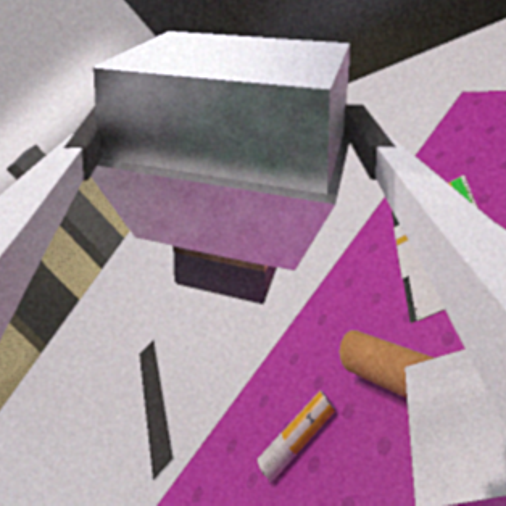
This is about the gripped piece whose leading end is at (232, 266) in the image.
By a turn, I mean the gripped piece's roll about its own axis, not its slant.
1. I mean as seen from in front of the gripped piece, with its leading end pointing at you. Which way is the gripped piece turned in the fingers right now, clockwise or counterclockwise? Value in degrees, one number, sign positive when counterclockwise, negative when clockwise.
18
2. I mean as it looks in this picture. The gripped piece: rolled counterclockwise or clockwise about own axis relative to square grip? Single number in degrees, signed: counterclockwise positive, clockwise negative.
-18
